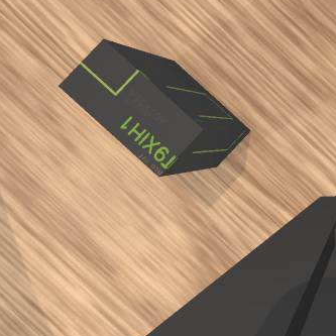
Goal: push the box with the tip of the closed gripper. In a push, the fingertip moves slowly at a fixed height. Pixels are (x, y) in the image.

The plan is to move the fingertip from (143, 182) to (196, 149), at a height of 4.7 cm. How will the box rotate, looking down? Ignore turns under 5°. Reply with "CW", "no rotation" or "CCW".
CCW
